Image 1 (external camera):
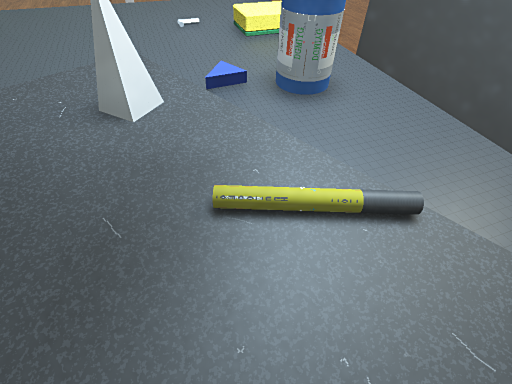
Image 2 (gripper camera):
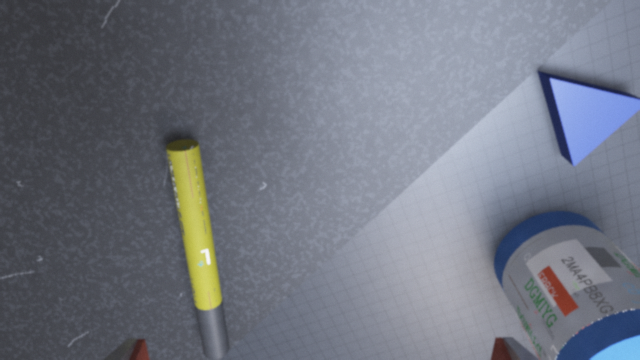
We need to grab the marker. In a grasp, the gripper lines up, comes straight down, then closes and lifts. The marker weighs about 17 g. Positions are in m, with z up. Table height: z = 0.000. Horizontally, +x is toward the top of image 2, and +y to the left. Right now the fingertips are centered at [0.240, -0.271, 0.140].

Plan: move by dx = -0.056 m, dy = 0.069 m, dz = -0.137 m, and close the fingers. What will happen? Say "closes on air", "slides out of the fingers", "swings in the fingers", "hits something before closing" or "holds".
holds

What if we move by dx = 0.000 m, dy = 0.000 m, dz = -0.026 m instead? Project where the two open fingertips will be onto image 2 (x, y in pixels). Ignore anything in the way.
[176, 286] and [463, 285]

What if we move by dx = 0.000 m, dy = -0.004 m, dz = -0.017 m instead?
[183, 306] and [487, 305]

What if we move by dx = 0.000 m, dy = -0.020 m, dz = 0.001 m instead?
[227, 354] and [571, 353]
